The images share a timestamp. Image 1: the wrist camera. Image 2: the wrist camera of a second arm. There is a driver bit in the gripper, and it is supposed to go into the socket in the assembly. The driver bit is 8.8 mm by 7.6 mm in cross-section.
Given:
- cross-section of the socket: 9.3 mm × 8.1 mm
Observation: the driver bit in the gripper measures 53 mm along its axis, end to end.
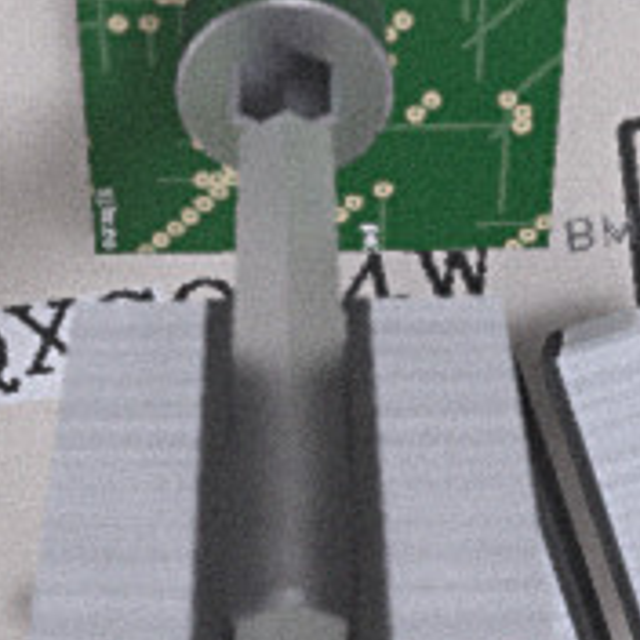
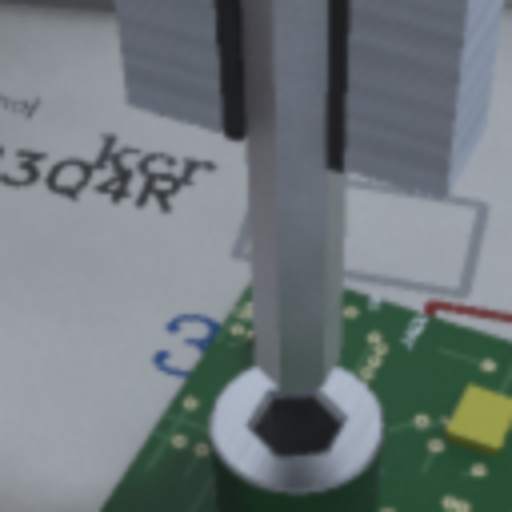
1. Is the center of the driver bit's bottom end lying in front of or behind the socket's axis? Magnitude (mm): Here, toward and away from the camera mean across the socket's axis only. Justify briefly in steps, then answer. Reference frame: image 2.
Image 2: leading end at [297, 363], socket at [297, 421]
Image 1: leading end at [286, 152], socket at [284, 94]
Let g be the gap along the axis, d the offset away from image 2's camera, and s the offset to the right in image 2
s ≈ 0.0 mm
In image 2 it looks 5.7 mm out along the axis: 0.65 g + 0.76 d = 5.7
In image 1 it looks 4.7 mm out along the axis: 0.53 g - 0.77 d - 0.34 s = 4.7
Solving: g = 8.8 mm, d = 0.0 mm
So: 0.0 mm
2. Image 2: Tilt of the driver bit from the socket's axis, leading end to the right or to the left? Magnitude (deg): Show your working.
Leading end at [297, 363]
30 mm back along its center line: [297, 113]
If it were straight, that would be at [297, 113]
The difference has a component of 0.0 px to the left
At about 12.01 px/mm, that's 0.0 / 12.01 = 0.0 mm
Its rear end leans asin(0.0 / 30) = 0° that way
So: 0°
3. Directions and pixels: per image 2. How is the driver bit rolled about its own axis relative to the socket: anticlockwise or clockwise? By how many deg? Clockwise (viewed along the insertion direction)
0°
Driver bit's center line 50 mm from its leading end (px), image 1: [290, 606]
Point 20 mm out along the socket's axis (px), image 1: [286, 232]
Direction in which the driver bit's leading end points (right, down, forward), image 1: [0.00, -0.47, 0.88]
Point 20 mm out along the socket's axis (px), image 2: [297, 281]
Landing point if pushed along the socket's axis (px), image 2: [297, 421]
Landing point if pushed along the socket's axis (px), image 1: [285, 95]
